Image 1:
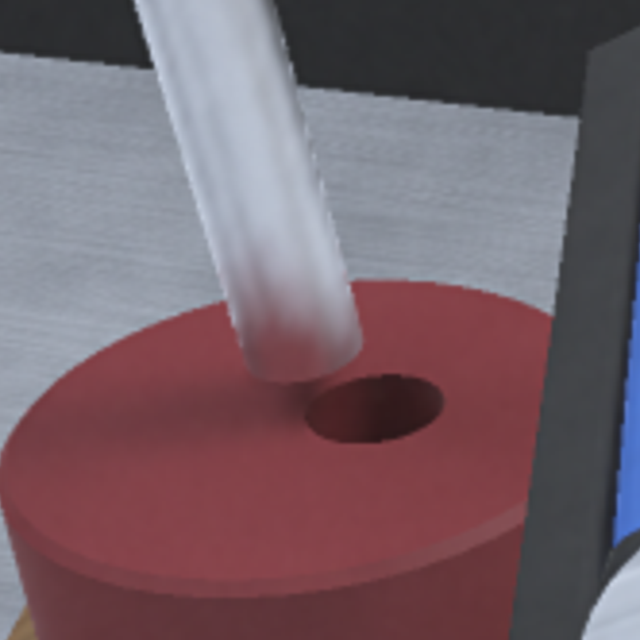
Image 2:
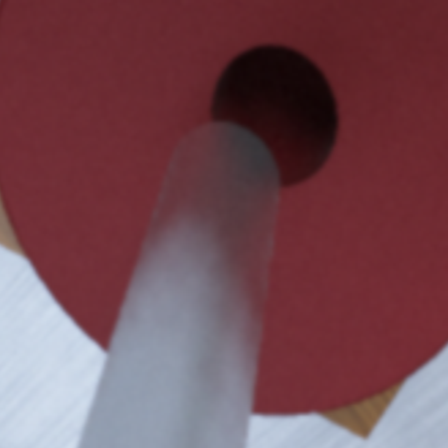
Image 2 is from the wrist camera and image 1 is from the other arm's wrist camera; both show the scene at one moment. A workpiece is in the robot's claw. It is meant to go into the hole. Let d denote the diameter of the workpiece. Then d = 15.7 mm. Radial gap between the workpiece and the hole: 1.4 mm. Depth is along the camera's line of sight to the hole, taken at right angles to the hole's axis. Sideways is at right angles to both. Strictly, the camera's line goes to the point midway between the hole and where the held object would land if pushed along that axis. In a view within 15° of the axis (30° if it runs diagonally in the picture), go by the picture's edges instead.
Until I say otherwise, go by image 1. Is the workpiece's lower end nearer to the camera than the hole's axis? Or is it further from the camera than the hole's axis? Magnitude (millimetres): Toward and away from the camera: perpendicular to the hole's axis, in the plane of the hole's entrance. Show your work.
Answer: Image 1: tip at (304, 349), hole at (375, 408)
Image 2: tip at (224, 182), hole at (274, 119)
Let g be the gap along the axis, d the offset away from image 1's camera, and s the offset to the right in image 1
s ≈ -7.7 mm
In image 1 it looks 9.1 mm out along the axis: 0.88 g + 0.48 d + 0.01 s = 9.1
In image 2 it looks -3.7 mm across the axis (right is positive): -0.98 d - 0.18 s = -3.7
Solving: g = 7.6 mm, d = 5.2 mm
=> 5.2 mm further
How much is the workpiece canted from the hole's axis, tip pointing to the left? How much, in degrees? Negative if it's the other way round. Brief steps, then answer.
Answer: Tip at (304, 349)
30 mm back along its center line: (247, 148)
If it were straight, that would be at (265, 139)
The difference has a component of 19.0 px to the left
At about 8.21 px/mm, that's 19.0 / 8.21 = 2.3 mm
Its back end leans asin(2.3 / 30) = 4° that way, so its tip points to the right
=> -4
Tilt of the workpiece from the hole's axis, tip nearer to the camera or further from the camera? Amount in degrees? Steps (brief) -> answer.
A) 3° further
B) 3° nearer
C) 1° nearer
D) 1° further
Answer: If it were straight, the workpiece would be seen about 63° from end-on
It's seen about 60° from end-on
Its back end leans 63 - 60 = 3° nearer to the camera, so its tip points further from the camera
=> A
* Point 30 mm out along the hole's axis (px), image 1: (339, 203)
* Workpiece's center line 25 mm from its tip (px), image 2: (206, 263)
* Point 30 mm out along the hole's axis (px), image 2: (251, 185)
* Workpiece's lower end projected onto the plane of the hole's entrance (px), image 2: (231, 165)
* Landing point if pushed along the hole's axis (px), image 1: (313, 399)
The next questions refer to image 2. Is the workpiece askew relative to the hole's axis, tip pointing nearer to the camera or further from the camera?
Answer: Nearer
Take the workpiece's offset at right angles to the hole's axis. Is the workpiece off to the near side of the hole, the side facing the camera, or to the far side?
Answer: far
